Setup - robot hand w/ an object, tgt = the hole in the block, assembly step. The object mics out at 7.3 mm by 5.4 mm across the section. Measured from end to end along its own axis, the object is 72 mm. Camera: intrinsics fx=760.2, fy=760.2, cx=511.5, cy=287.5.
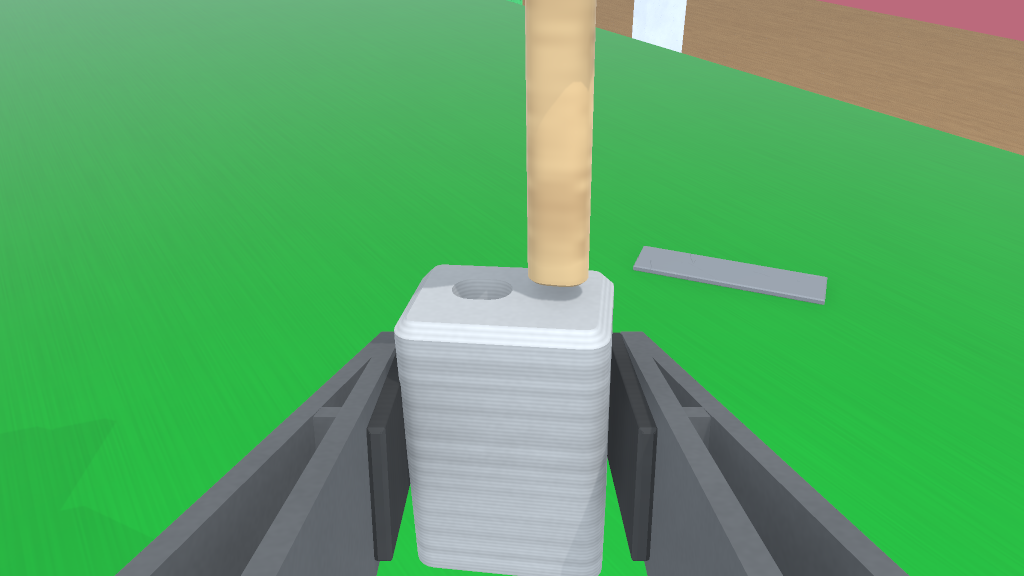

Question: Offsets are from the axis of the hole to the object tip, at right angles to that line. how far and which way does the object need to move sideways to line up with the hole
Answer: 9.2 mm left

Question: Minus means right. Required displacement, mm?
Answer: 9.2 mm

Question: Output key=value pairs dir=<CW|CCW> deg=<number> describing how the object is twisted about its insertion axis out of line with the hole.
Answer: dir=CW deg=4

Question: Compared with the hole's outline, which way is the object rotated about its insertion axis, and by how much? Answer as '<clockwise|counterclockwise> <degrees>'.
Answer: clockwise 4

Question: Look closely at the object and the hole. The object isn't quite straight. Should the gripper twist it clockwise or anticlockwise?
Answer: anticlockwise

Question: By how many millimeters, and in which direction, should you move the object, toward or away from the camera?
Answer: 1.4 mm away from the camera

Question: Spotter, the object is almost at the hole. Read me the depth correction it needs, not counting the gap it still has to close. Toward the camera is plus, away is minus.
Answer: -1.4 mm
